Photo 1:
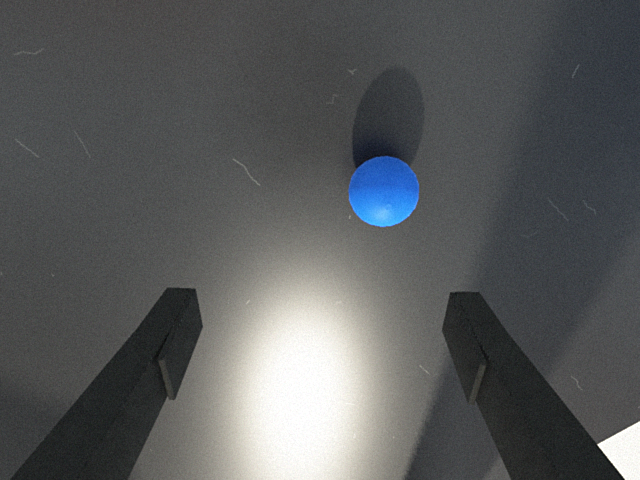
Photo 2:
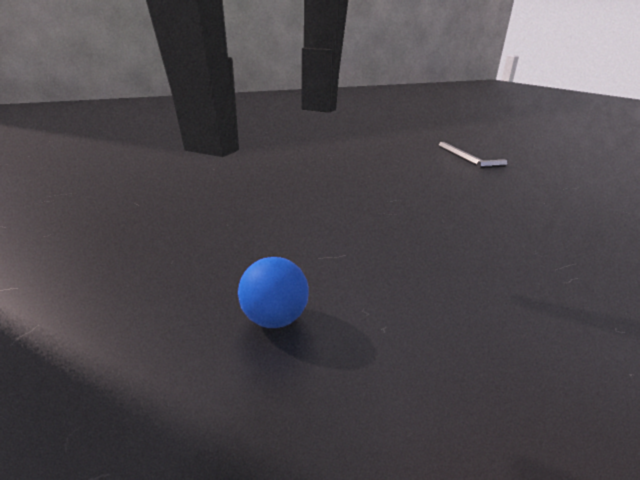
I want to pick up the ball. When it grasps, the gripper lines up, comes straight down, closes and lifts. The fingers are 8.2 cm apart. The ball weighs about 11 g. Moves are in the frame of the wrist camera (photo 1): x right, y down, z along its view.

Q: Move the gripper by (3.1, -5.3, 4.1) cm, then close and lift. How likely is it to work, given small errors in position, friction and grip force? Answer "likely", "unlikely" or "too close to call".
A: too close to call
